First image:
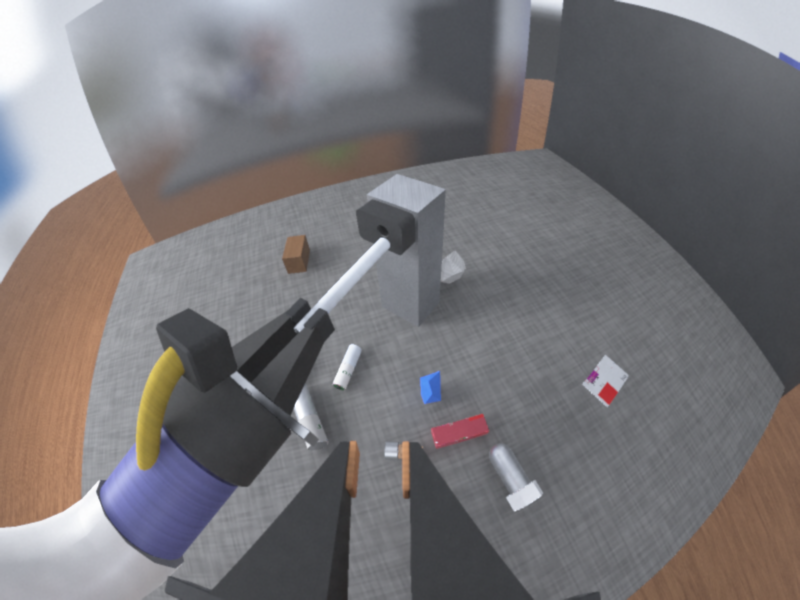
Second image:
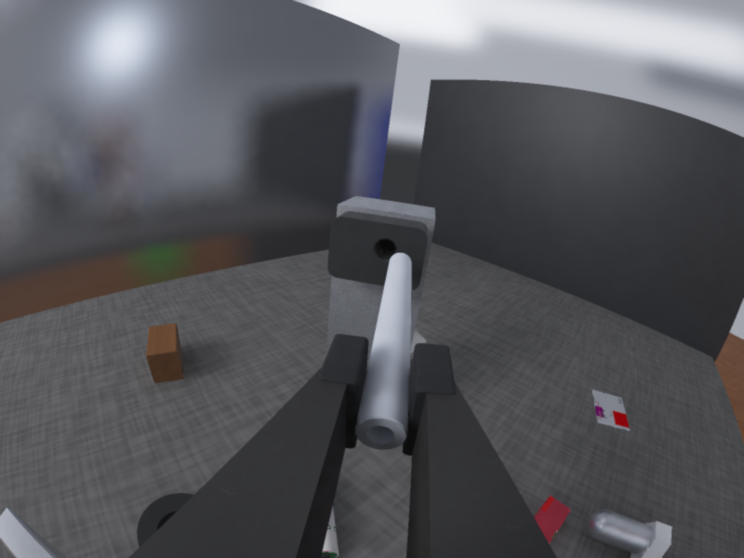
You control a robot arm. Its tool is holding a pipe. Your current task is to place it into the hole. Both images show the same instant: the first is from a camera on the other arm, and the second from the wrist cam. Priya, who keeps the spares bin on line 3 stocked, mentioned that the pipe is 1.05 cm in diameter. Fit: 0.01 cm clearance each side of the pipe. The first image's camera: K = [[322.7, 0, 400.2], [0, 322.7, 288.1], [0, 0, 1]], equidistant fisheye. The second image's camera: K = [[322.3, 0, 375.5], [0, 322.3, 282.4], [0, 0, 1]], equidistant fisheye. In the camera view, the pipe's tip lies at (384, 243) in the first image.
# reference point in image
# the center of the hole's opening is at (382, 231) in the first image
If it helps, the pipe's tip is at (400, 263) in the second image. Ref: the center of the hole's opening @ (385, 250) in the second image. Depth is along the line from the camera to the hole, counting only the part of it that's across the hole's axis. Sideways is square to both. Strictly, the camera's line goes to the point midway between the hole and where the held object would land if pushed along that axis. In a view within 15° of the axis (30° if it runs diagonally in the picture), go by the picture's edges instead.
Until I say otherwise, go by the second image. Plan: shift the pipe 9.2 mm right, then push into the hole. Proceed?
Not yet. That move goes the wrong way. Tilt the pipe's rear end 4° left, pivoting on its tip. Shift the pipe 9.2 mm left. Then guide it straight in.

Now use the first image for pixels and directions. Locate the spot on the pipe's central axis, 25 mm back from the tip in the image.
(366, 262)

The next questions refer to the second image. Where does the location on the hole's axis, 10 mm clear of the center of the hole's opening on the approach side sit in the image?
(382, 255)

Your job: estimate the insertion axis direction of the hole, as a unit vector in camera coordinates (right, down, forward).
[0.17, -0.36, 0.92]

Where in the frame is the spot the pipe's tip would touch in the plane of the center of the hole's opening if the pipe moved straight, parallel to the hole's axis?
(402, 258)

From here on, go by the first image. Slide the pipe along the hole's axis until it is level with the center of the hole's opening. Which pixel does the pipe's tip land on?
(391, 237)
